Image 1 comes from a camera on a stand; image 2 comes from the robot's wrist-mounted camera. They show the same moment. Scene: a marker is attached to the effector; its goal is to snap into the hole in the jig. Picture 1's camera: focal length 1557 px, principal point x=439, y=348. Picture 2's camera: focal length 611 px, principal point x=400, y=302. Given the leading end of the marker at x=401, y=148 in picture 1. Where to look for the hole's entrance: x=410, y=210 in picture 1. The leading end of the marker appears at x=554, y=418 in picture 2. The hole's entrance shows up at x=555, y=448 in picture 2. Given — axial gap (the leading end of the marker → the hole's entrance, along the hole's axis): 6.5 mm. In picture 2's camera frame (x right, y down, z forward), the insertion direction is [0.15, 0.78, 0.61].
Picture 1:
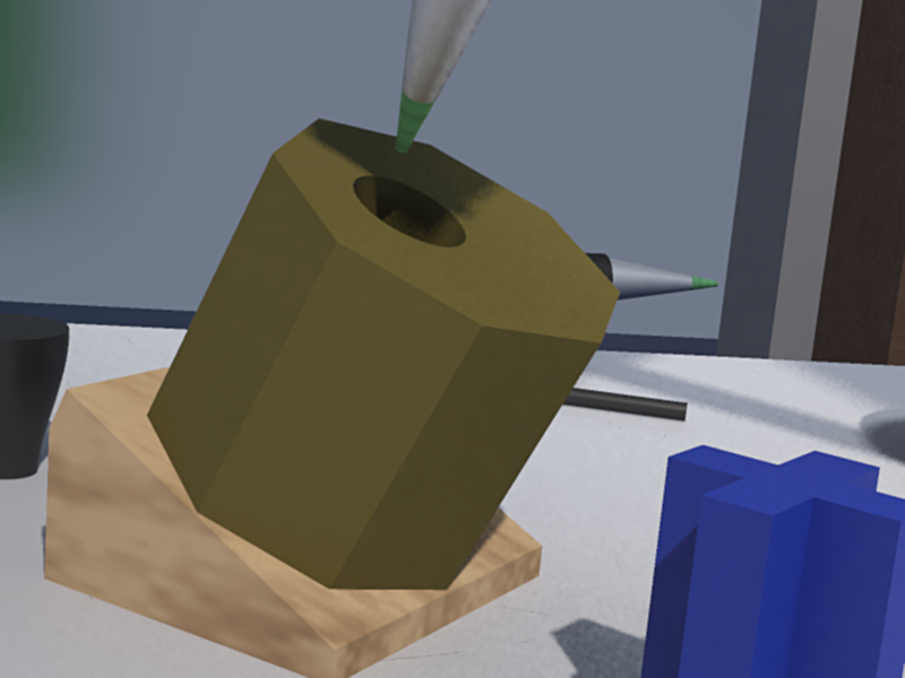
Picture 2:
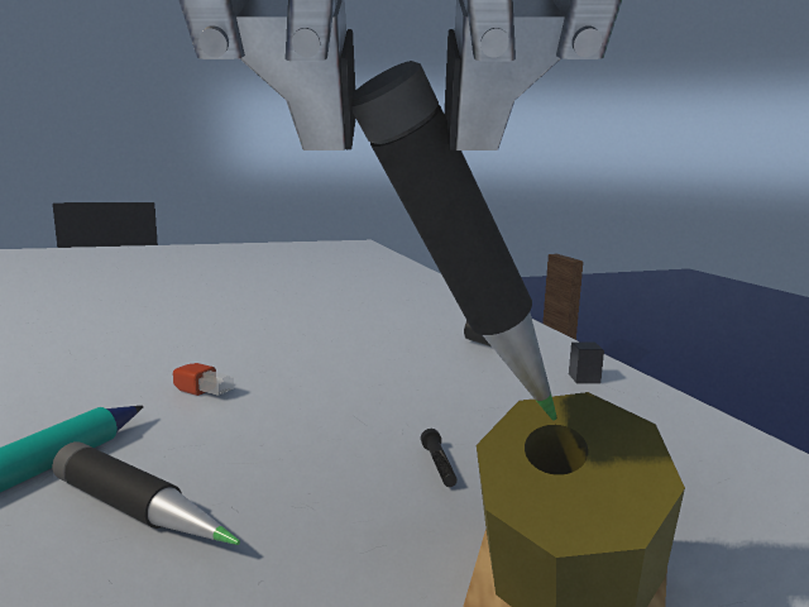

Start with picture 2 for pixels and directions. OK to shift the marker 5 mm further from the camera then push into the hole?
Not yet. That move goes the wrong way. Tilt the marker's tail end 19 deg to the right, pivoting on its leading end. Shift the marker 5 mm nearer to the camera. Then slide it straight in.
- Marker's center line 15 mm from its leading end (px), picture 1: x=431, y=54
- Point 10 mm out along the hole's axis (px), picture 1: x=444, y=145
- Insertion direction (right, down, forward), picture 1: [-0.45, 0.79, 0.42]
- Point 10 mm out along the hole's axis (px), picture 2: x=556, y=423
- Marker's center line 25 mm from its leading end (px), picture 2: x=519, y=350
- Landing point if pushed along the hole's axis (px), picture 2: x=554, y=434
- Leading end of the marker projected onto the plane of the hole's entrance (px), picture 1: x=379, y=191
